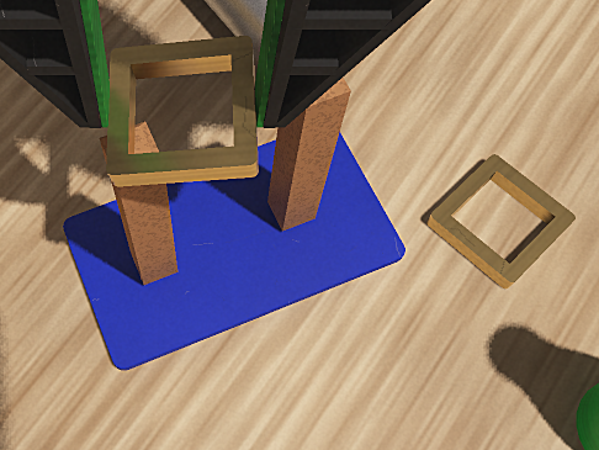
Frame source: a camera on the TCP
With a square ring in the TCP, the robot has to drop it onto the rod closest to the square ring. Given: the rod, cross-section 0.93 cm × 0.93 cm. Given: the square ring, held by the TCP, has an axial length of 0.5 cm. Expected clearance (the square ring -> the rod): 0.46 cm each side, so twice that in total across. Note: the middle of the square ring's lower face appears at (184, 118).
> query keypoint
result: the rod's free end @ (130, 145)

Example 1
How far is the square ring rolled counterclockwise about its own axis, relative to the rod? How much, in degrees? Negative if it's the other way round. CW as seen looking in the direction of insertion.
-22
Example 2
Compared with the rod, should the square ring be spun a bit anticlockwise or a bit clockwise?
anticlockwise
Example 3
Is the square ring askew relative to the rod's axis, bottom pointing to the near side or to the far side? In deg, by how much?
1° to the far side
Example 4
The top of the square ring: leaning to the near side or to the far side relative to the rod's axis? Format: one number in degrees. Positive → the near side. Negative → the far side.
+1
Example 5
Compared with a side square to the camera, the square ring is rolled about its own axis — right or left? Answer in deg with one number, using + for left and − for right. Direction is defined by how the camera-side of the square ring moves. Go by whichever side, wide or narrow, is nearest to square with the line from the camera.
+14
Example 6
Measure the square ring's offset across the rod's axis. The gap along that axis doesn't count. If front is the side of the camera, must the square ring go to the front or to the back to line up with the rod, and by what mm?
To the front, 3 mm.
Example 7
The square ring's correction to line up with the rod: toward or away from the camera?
Toward
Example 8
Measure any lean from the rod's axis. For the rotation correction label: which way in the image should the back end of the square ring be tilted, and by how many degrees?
Right, 7°
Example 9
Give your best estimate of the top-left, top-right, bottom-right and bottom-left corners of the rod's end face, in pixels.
(107, 137), (140, 125), (152, 153), (119, 165)
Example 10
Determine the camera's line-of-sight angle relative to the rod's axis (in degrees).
31
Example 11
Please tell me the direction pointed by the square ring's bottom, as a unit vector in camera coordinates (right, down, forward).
[0.15, 0.35, 0.93]
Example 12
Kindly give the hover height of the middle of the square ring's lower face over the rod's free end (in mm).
2
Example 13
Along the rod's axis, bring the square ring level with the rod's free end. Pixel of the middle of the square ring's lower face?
(184, 123)
